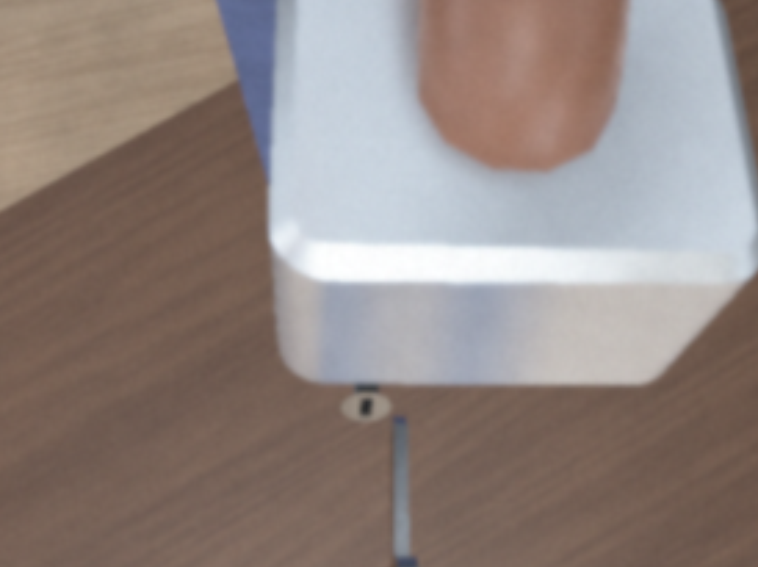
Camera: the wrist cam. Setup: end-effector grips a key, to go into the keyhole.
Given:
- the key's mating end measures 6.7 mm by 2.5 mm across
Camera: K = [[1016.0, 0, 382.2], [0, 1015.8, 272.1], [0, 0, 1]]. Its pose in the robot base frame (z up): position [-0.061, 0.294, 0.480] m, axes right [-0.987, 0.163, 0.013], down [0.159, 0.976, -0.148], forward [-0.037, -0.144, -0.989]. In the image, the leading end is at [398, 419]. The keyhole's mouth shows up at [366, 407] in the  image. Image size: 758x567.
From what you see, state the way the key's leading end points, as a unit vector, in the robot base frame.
[-0.15, -0.85, -0.51]

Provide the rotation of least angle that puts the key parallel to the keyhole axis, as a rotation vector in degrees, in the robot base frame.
[3, -2, 2]

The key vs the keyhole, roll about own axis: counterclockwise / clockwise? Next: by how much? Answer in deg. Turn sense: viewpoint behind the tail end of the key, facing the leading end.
Unclear from this view: probably between 14° clockwise and 24° counterclockwise. A closer look or another angle would help.

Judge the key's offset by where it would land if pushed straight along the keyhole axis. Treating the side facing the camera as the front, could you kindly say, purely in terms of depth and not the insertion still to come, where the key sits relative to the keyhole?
In front of it

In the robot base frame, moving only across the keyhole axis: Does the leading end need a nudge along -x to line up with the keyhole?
no

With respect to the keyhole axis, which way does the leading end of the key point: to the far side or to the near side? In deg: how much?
near side, 3°
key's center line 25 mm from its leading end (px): [399, 541]
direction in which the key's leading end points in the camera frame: [0.00, -0.77, 0.63]
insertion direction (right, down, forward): [-0.03, -0.73, 0.68]
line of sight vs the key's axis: 59°
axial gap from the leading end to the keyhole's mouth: 41.1 mm
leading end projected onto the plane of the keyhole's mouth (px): [389, 263]
